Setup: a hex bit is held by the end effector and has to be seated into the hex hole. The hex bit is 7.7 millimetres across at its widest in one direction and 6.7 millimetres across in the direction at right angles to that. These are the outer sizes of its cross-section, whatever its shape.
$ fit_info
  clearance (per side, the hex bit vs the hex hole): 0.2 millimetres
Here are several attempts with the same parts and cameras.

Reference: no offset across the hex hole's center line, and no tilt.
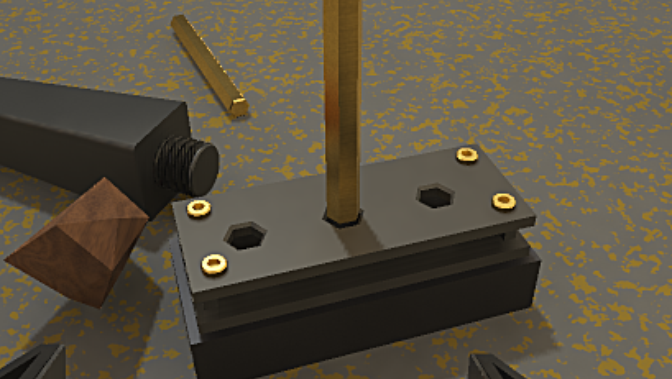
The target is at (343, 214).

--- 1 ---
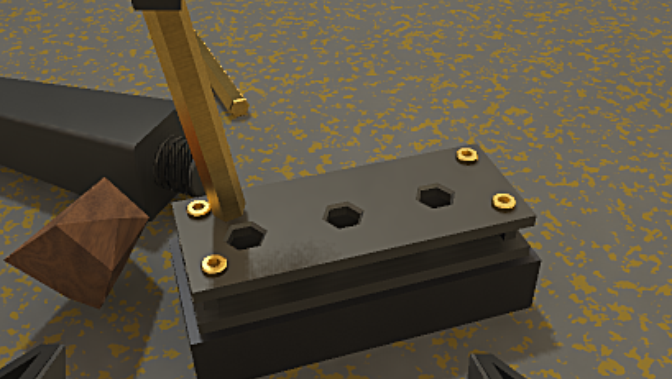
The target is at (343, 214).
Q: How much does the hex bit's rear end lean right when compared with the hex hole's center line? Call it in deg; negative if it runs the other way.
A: -7

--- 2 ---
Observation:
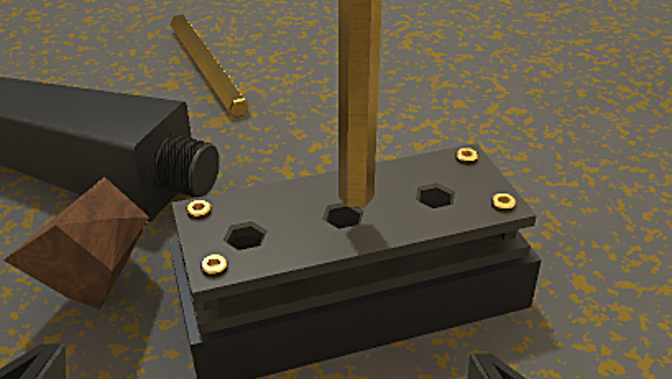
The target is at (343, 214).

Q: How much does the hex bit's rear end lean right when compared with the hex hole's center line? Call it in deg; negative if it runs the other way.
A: 0

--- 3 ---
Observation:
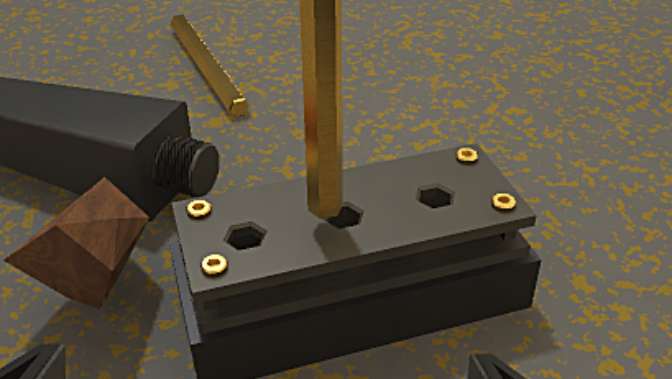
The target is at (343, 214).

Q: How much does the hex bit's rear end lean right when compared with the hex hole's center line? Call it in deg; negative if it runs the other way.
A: 0

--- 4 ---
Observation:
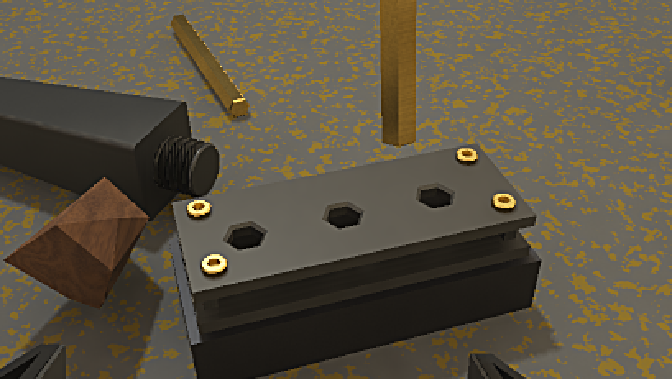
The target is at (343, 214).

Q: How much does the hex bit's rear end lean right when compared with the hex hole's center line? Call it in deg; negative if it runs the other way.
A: -3

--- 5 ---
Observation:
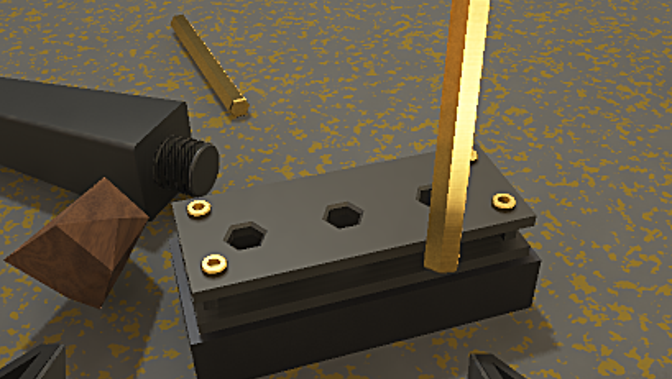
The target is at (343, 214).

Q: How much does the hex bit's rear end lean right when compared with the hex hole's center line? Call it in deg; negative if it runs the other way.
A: 2

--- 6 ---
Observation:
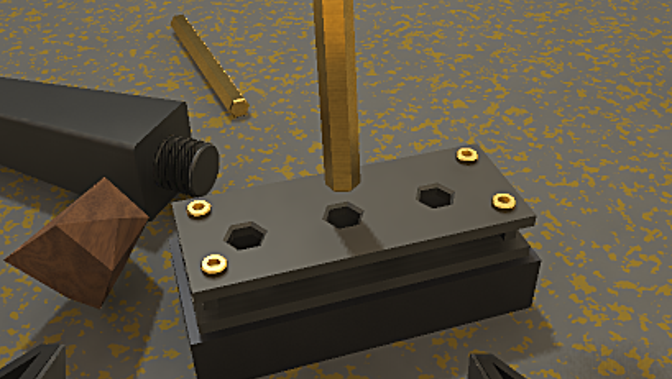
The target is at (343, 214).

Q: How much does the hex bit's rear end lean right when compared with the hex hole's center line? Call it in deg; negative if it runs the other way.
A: -3

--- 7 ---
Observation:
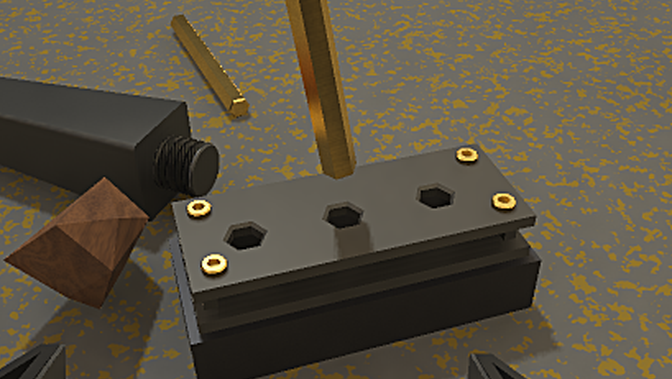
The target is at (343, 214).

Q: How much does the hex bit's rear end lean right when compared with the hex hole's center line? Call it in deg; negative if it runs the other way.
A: -9
